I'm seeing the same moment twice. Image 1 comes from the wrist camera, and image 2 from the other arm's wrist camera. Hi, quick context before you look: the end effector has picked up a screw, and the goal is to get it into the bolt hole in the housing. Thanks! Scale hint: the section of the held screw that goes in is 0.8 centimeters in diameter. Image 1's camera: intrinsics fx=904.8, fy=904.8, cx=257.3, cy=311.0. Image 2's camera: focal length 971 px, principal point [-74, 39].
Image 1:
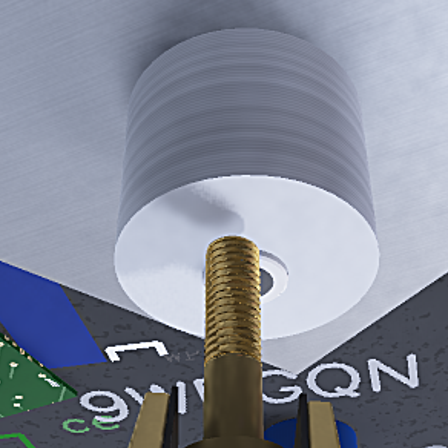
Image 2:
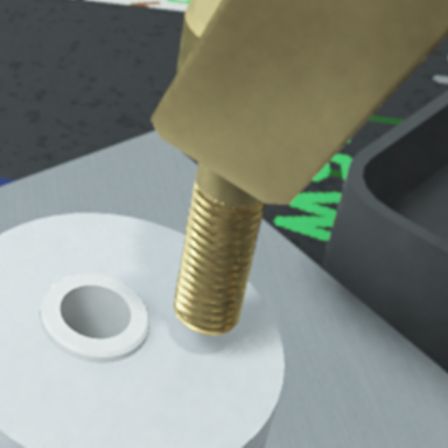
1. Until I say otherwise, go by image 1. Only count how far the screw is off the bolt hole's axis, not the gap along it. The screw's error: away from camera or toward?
Toward the camera.
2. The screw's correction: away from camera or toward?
Away from the camera.
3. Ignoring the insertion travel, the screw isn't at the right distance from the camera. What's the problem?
It's too close to the camera.
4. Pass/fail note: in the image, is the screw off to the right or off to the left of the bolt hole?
Off to the left
